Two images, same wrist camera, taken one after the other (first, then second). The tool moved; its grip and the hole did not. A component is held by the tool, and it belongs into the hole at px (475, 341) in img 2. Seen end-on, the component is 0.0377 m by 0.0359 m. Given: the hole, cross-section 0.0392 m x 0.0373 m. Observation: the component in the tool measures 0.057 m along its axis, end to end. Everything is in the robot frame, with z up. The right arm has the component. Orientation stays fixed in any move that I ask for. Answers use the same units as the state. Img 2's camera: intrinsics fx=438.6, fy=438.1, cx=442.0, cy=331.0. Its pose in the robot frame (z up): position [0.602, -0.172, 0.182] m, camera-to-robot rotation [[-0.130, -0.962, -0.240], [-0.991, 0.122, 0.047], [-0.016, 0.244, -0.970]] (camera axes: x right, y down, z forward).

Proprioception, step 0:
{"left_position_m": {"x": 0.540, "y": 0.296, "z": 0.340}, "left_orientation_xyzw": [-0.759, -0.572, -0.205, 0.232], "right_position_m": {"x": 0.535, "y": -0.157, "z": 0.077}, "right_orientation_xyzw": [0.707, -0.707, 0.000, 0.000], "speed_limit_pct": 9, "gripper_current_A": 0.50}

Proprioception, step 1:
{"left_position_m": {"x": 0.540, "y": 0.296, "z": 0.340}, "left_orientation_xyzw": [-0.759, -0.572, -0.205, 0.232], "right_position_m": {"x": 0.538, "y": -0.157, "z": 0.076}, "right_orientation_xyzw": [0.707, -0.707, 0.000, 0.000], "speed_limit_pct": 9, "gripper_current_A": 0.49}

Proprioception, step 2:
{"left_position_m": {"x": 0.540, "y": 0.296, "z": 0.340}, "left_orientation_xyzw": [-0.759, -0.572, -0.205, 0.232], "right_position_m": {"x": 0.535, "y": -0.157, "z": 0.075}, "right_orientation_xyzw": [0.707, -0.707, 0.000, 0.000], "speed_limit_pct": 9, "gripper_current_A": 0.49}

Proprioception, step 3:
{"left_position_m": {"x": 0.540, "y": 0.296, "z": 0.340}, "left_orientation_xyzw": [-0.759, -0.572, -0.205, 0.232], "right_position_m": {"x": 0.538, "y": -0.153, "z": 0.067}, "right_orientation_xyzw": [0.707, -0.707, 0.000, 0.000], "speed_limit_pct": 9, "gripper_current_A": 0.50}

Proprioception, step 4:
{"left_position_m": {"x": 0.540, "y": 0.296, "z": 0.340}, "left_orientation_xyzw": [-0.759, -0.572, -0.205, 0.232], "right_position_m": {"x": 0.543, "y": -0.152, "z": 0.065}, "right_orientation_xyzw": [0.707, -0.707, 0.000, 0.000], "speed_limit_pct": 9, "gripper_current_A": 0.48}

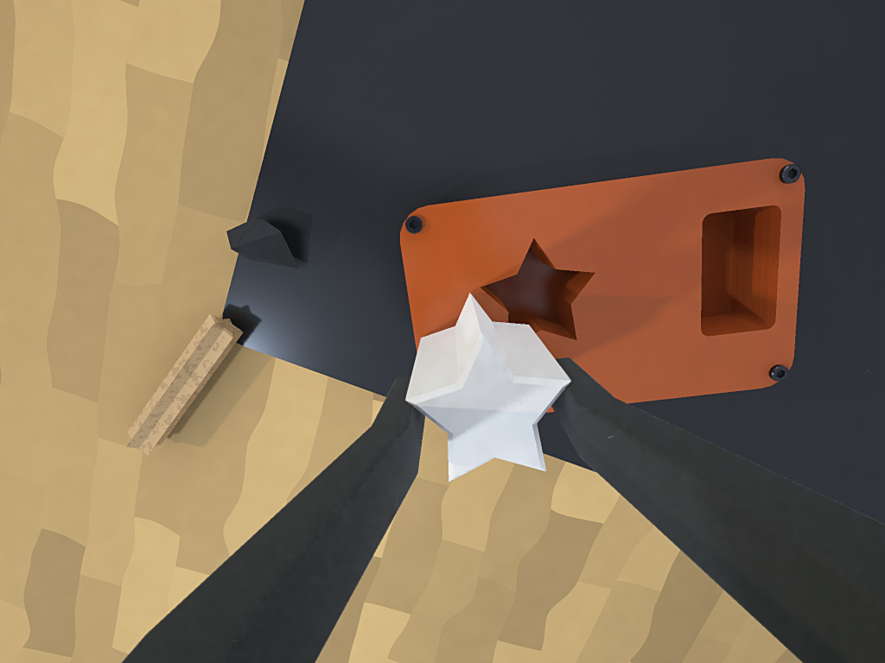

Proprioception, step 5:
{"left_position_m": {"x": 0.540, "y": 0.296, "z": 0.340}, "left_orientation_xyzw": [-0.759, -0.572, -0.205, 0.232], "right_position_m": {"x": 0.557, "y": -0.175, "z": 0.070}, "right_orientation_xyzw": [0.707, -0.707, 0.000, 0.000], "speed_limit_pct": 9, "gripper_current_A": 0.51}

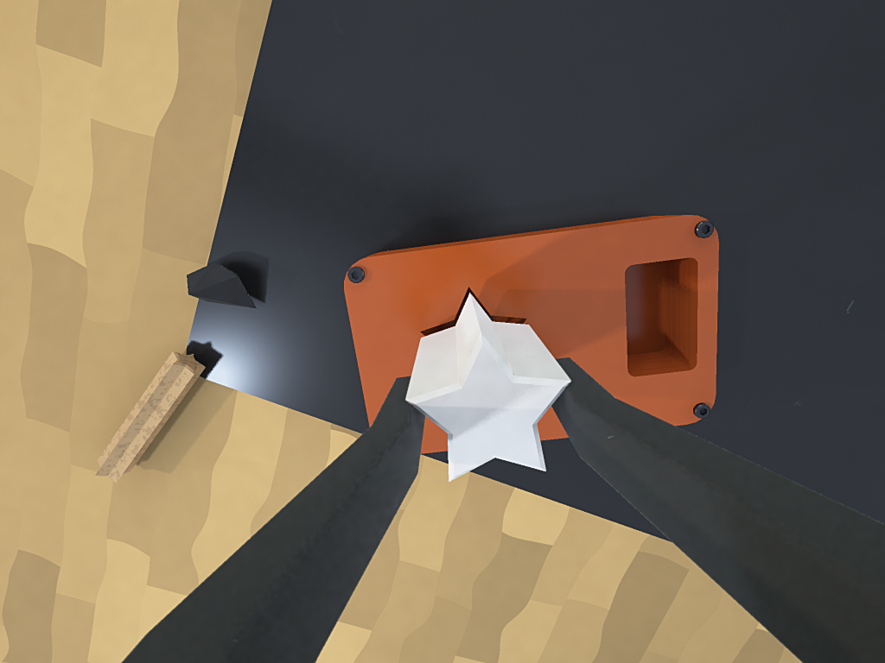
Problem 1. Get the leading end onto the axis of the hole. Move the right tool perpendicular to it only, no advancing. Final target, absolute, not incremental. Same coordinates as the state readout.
{"x": 0.557, "y": -0.175, "z": 0.070}
